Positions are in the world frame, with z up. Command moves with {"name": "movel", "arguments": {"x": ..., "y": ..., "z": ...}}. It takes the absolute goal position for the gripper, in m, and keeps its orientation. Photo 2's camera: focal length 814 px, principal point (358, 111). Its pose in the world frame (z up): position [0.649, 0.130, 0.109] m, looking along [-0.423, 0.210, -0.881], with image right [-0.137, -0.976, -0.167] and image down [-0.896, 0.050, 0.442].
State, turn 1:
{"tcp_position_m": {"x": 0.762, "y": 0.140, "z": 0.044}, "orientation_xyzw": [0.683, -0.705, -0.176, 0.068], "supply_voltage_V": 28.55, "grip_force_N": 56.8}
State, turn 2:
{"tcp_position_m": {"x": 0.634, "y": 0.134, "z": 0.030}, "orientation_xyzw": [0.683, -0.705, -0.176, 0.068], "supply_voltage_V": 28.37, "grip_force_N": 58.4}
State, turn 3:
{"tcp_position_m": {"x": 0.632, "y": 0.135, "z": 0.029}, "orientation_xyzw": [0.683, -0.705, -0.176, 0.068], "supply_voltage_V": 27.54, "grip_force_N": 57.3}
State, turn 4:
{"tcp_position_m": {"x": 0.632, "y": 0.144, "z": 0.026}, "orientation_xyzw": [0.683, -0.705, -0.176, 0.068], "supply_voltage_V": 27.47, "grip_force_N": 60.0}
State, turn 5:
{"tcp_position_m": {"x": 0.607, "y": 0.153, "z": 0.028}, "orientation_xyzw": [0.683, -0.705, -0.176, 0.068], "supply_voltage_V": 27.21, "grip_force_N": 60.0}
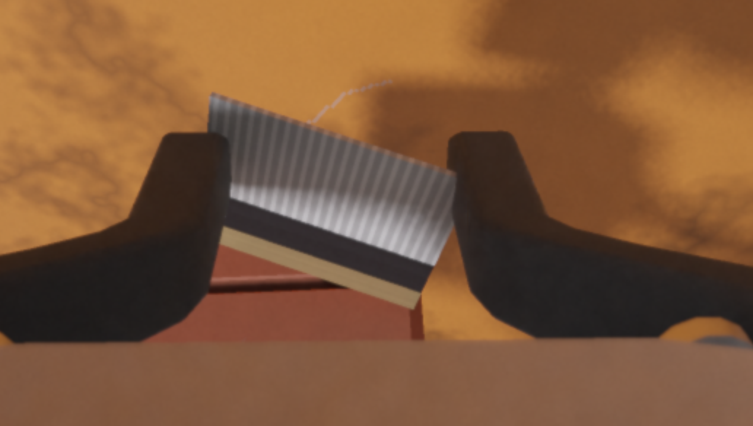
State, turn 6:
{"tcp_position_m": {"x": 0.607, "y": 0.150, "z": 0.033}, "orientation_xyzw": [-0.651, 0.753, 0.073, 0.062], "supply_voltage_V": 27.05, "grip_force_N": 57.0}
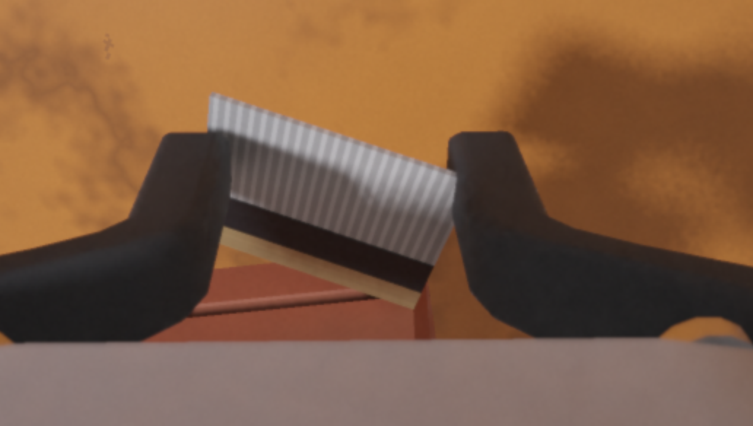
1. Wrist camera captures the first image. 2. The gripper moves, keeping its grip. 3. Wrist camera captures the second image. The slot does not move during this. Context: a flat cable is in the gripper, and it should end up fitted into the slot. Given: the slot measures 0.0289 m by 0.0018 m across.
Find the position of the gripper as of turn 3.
{"x": 0.632, "y": 0.135, "z": 0.029}
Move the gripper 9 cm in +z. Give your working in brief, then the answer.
Now at {"x": 0.607, "y": 0.150, "z": 0.033}
Move by {"x": 0.000, "y": 0.000, "z": 0.090}
x: 0.607 + 0.000 = 0.607
y: 0.150 + 0.000 = 0.150
z: 0.033 + 0.090 = 0.123
Final answer: {"name": "movel", "arguments": {"x": 0.607, "y": 0.150, "z": 0.123}}
